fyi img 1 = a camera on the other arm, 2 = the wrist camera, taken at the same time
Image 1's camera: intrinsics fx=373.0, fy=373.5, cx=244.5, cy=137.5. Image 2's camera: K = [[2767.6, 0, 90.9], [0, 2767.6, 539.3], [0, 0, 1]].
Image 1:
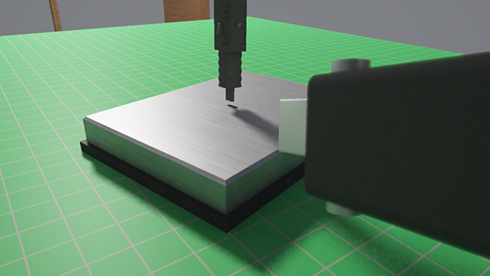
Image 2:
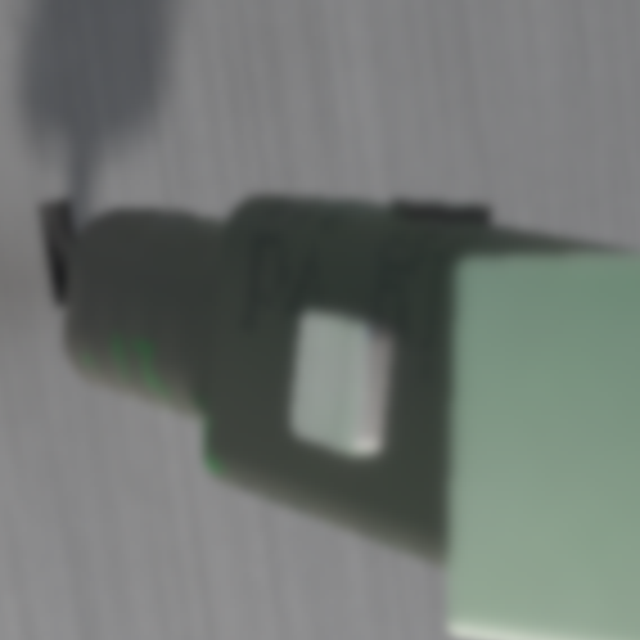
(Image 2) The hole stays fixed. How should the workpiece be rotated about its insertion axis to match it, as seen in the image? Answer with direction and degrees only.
counterclockwise 14 degrees
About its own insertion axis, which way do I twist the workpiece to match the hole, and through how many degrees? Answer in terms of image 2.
Counterclockwise, through 14 degrees.
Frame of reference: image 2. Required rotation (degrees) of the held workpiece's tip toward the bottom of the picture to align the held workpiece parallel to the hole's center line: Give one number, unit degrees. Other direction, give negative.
5
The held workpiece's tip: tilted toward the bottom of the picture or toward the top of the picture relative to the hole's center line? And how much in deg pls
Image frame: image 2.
5° up
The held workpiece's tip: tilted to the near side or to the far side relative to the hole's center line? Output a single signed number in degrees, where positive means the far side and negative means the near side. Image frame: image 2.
4
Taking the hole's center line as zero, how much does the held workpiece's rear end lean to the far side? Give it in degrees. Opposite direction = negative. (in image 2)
-4
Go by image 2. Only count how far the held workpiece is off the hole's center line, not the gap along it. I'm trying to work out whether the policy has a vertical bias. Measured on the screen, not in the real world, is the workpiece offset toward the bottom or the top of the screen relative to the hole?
Bottom
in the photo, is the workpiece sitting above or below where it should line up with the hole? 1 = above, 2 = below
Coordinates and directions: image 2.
2
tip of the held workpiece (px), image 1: (229, 100)
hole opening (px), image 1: (232, 106)
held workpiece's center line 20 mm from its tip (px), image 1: (230, 45)
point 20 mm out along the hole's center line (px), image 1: (232, 52)
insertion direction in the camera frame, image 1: [-0.01, 0.91, 0.42]
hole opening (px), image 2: (62, 252)
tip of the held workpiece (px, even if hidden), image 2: (87, 283)
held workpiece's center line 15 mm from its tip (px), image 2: (254, 330)
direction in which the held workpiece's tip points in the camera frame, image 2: [-0.45, -0.21, 0.87]
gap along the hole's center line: 1.9 mm
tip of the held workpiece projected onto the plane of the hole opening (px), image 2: (66, 281)
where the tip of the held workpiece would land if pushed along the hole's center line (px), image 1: (229, 105)
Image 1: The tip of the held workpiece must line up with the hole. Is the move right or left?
right
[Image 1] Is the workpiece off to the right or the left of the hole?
It's off to the left.
